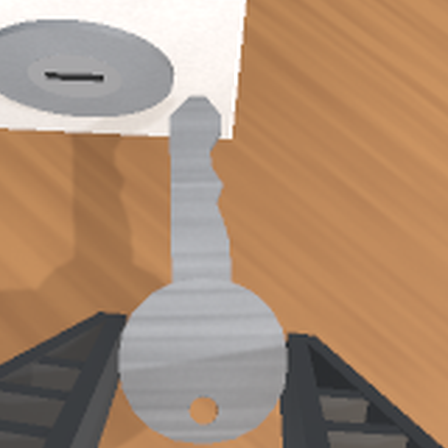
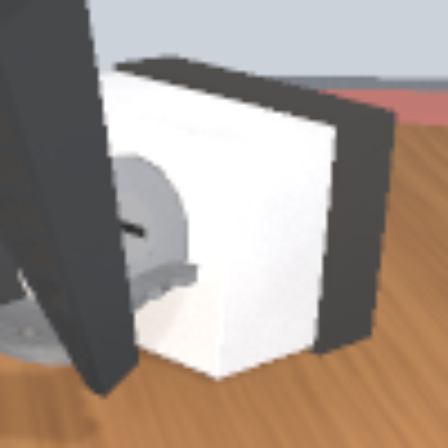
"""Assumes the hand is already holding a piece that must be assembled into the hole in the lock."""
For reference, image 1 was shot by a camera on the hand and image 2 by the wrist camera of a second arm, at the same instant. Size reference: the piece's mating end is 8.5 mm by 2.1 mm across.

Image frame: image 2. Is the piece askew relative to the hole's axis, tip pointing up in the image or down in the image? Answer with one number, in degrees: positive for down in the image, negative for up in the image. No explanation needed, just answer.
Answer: -5

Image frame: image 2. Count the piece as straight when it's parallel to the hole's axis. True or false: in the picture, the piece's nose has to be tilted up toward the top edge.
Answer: False

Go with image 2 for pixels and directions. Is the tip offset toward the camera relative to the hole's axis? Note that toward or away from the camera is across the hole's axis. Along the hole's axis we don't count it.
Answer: yes

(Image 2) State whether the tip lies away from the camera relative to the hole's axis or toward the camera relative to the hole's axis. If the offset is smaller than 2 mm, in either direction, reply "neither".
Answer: toward

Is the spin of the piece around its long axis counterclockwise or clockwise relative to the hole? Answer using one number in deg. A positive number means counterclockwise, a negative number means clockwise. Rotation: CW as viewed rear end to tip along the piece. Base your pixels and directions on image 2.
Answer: 0

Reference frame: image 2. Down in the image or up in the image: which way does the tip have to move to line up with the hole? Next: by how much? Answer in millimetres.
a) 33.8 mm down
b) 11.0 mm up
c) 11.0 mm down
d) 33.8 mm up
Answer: b

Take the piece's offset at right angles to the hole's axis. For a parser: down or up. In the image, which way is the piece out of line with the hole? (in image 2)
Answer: down

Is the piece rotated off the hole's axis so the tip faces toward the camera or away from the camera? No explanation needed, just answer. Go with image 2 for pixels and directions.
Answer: away

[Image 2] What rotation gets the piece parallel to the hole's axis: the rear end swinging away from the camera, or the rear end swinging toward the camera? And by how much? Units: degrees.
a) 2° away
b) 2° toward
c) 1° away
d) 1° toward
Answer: a

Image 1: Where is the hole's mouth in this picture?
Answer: (74,77)

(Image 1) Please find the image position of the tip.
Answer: (197,99)

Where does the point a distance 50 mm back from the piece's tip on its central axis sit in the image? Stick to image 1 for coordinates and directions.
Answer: (204,433)

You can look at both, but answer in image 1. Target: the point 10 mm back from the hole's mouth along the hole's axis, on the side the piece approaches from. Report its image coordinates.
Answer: (67,137)

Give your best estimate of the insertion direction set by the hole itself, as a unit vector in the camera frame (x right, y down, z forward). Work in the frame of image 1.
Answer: [0.07, -0.92, 0.38]

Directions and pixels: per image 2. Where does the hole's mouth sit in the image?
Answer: (129,228)

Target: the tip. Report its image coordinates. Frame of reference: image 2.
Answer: (192,269)

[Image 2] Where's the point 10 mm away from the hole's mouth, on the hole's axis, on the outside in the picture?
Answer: (94,236)

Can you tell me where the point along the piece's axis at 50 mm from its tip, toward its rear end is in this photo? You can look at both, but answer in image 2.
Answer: (15,346)

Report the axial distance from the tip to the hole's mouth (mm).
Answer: 1.2 mm

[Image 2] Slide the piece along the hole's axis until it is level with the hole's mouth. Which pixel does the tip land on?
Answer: (196,267)

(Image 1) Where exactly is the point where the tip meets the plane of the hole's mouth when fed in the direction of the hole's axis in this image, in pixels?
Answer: (197,92)

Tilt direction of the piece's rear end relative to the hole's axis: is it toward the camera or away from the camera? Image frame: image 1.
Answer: away

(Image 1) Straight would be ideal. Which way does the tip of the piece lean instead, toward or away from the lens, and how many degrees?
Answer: Toward the lens, 3°
